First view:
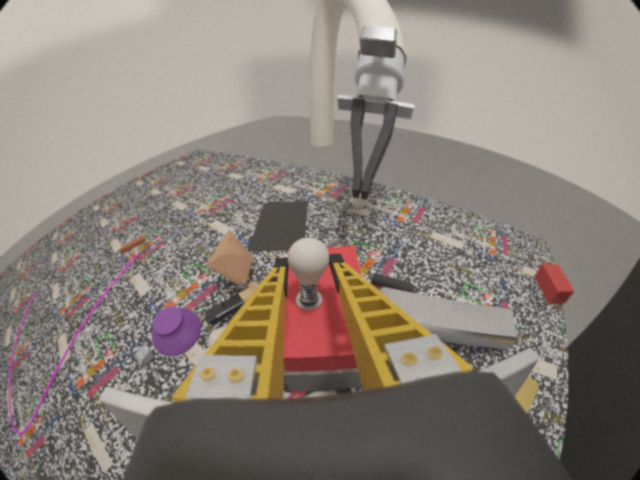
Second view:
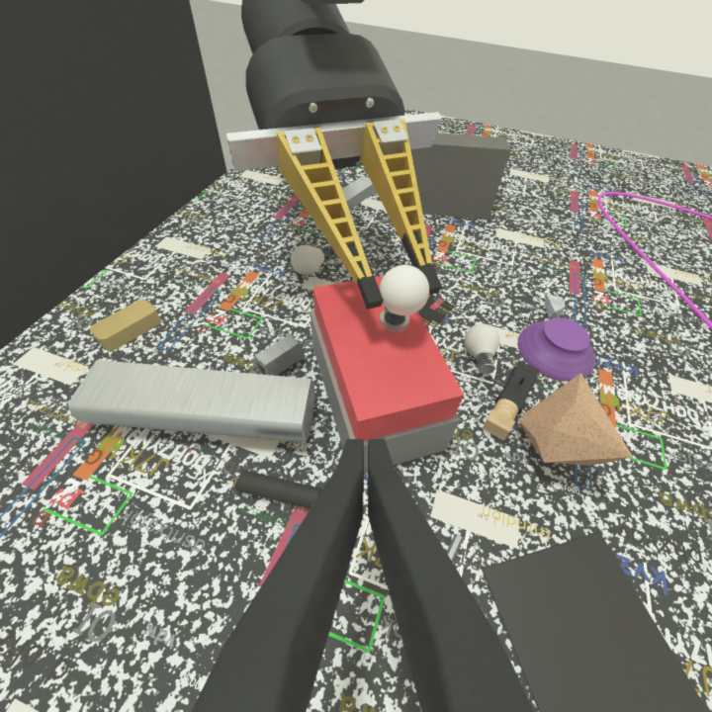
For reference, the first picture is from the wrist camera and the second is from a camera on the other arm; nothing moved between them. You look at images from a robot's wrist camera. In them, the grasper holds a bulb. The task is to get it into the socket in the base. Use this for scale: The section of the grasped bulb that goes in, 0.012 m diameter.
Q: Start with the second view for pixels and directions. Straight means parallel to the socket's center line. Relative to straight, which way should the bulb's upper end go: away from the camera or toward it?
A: Its upper end should go away from the camera.

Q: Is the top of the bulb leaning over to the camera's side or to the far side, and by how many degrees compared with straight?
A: To the camera's side, 30.2 degrees.

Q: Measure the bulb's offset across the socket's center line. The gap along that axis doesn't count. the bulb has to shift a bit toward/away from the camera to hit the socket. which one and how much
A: toward, 5 mm

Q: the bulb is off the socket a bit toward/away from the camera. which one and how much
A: away, 5 mm

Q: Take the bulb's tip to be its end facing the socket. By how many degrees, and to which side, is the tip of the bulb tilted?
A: 10.9° to the left

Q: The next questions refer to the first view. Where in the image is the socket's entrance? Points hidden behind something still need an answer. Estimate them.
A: x=309, y=299

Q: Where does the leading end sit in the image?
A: x=308, y=299

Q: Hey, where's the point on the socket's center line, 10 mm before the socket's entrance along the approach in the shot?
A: x=308, y=289

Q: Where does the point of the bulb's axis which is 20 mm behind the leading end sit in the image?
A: x=308, y=269

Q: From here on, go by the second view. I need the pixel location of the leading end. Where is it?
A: x=392, y=304

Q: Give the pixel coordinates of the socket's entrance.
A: x=394, y=317

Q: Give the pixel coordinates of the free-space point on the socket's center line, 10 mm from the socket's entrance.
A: x=396, y=305

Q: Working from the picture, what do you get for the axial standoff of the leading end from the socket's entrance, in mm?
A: 6

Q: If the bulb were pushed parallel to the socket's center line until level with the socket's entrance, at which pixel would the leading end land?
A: x=391, y=311

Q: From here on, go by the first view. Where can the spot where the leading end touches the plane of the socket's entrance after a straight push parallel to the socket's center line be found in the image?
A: x=309, y=305

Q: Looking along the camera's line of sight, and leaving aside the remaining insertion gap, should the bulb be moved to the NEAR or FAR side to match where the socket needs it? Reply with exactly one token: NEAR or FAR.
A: FAR
